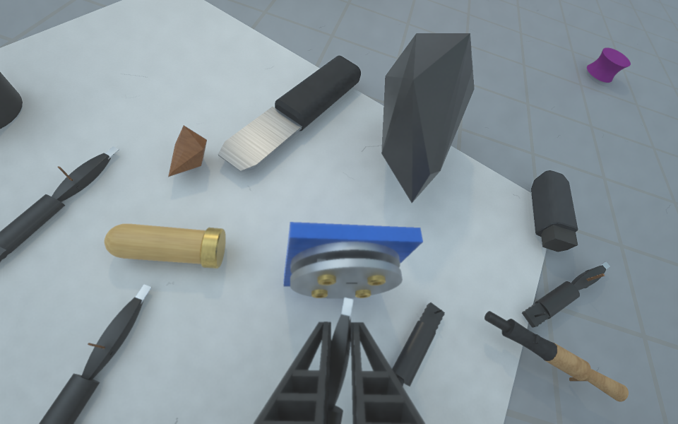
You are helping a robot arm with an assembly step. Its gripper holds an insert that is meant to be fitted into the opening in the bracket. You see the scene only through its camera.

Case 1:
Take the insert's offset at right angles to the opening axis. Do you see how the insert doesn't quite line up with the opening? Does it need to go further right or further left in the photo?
It needs to go further right.
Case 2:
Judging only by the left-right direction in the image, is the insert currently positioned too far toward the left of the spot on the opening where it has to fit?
Yes
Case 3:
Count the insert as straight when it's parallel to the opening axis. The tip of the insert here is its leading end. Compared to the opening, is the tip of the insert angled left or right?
Right.
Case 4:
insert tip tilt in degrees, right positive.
14
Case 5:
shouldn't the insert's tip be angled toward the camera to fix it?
no
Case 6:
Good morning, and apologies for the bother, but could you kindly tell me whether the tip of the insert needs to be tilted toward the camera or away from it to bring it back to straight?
Away
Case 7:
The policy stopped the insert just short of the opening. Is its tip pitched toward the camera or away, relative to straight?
Its tip is pitched toward the camera.
